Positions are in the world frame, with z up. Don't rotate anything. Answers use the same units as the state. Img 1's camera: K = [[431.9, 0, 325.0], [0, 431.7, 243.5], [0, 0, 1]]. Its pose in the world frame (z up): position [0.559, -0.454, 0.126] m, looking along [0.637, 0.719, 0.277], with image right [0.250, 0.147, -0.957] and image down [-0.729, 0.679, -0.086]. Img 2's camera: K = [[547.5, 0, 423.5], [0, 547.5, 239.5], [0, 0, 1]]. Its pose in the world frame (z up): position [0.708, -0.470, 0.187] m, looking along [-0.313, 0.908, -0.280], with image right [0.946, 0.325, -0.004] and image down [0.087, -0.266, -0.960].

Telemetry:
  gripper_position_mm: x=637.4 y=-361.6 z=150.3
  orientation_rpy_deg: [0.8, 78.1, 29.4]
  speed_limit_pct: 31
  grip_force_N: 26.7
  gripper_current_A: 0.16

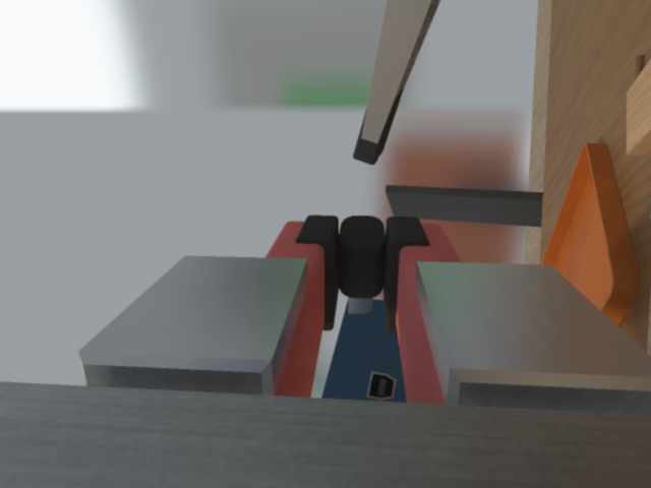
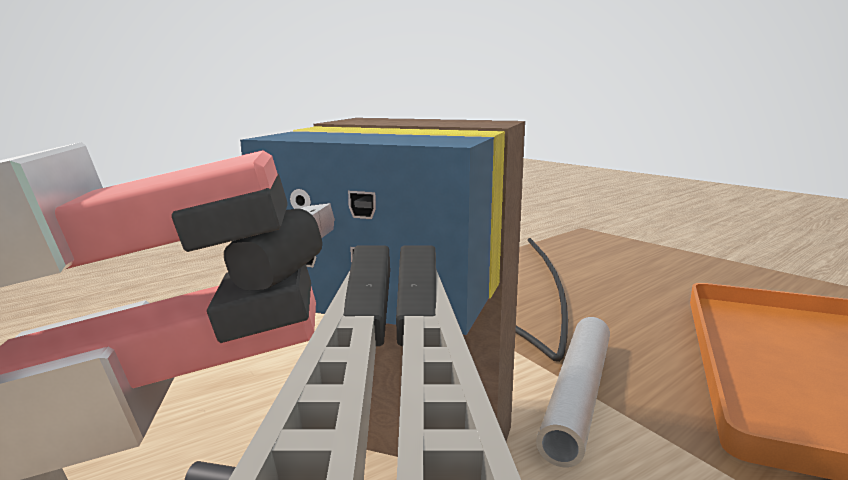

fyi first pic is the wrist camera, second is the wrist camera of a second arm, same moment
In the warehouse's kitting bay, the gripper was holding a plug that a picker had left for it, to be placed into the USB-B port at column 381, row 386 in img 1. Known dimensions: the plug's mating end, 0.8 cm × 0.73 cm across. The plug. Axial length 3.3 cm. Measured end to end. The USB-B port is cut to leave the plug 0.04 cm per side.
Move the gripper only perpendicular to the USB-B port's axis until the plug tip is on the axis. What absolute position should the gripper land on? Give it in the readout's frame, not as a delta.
x=630.1 y=-361.6 z=144.5
